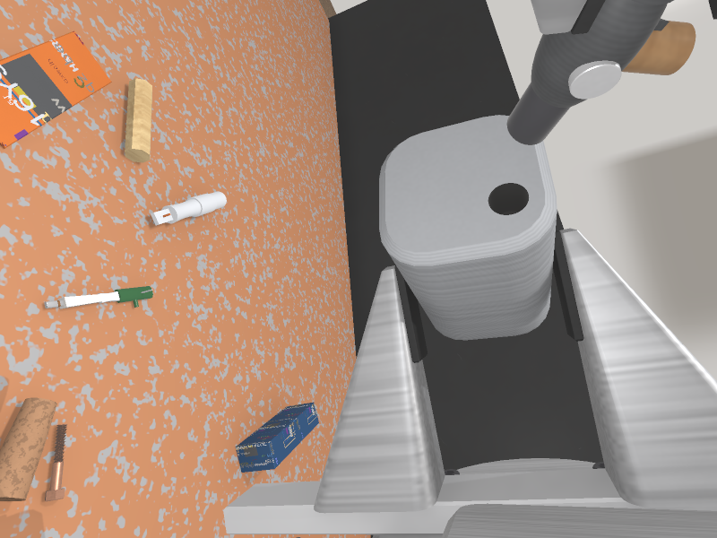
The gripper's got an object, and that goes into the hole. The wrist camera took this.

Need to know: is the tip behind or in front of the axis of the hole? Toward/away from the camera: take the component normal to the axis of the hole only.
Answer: behind
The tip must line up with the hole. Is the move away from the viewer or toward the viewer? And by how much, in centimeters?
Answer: toward, 0.47 cm
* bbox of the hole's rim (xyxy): [488, 183, 528, 215]
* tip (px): [526, 128]
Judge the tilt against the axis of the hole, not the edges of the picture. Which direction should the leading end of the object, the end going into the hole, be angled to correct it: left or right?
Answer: right
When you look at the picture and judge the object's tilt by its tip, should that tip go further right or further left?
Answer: The tip should go further right.
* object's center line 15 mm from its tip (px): [596, 30]
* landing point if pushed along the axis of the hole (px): [527, 170]
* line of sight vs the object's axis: 45.8°
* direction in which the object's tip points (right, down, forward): [-0.10, 0.32, 0.94]
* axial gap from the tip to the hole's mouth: 0.89 cm
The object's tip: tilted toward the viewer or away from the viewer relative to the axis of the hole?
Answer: away
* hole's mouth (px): [508, 198]
